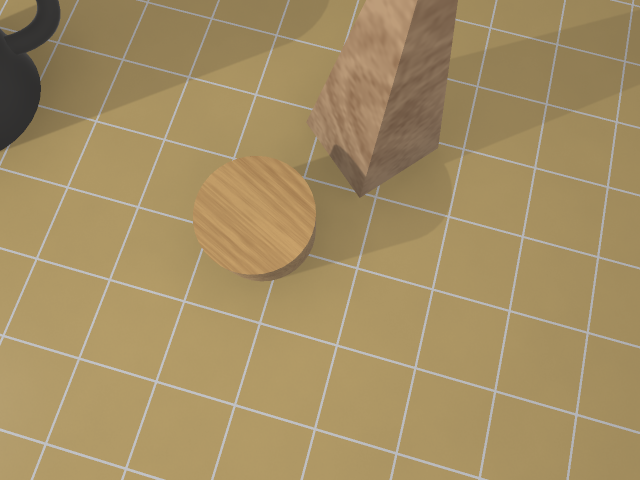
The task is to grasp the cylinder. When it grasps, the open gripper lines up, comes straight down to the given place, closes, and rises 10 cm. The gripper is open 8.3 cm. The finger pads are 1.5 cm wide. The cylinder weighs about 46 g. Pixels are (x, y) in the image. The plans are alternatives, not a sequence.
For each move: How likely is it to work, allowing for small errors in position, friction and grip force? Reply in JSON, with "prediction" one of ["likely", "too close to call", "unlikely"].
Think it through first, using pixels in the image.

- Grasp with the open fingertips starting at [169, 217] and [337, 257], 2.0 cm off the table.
Way in: clear.
The fingers overlap it by 1.1 cm from their tips.
Width at the pads: 5.5 cm
Once gripped, the pads press on it about 5° from head-on.
Weight: about 46 g
Center of mass: [259, 221], 0.9 cm horizontally from the middle of where it's gripped
The pads can hold that.
Answer: {"prediction": "likely"}

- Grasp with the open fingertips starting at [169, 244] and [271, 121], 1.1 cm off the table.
Way in: clear.
The fingers overlap it by 2.0 cm from their tips.
They meet a corner or a slope.
That's too steep for friction to hold.
Answer: {"prediction": "unlikely"}

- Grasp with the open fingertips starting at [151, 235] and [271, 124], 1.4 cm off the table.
Way in: clear.
The fingers overlap it by 1.7 cm from their tips.
They meet a corner or a slope.
That's too steep for friction to hold.
Answer: {"prediction": "unlikely"}

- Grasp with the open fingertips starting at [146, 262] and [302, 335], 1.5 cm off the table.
Way in: clear.
Between the pads: nothing. They close 0.6 cm to the side of it.
Answer: {"prediction": "unlikely"}

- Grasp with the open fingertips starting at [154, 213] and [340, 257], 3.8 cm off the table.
Way in: clear.
Between the pads: nothing. They close 0.7 cm short of it.
Answer: {"prediction": "unlikely"}
